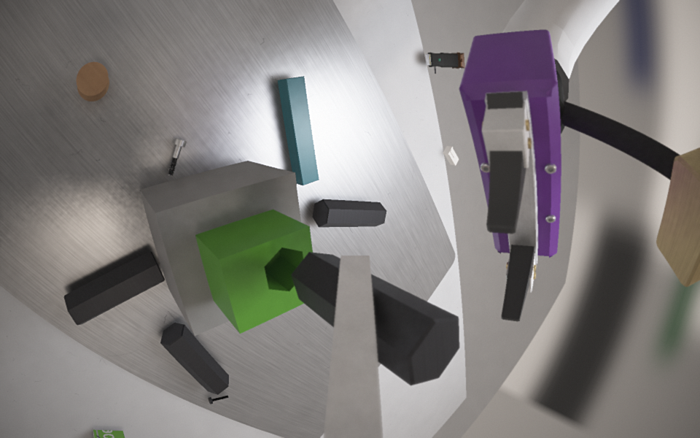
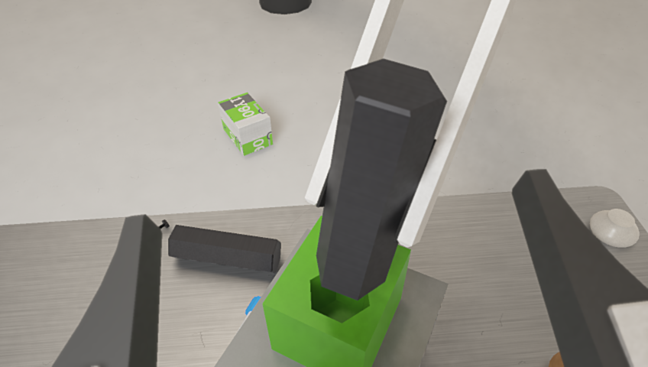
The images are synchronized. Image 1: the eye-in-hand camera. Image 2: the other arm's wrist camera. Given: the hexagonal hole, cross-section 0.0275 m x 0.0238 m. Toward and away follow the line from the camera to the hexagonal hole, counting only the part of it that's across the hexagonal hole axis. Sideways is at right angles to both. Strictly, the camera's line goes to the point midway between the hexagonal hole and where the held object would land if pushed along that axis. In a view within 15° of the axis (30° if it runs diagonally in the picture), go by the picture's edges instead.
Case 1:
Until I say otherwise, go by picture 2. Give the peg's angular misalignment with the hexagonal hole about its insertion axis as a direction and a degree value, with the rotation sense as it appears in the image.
anticlockwise 5 deg
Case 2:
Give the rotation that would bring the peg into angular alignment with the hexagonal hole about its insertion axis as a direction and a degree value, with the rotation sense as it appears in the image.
clockwise 5 deg
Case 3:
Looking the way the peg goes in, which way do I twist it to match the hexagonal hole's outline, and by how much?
Clockwise, 5°
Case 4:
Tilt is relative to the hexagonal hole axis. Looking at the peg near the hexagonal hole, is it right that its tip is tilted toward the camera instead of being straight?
Yes
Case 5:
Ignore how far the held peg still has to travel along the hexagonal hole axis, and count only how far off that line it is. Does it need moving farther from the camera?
Yes.
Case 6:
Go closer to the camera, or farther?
Farther.
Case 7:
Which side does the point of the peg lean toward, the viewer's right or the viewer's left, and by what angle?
The viewer's left, 7°
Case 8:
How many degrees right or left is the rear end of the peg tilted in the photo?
7° right.
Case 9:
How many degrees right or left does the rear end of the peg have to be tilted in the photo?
7° left.
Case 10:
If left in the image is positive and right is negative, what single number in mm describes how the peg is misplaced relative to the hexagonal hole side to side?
-4 mm
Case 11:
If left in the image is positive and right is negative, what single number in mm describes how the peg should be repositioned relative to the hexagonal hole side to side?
+4 mm
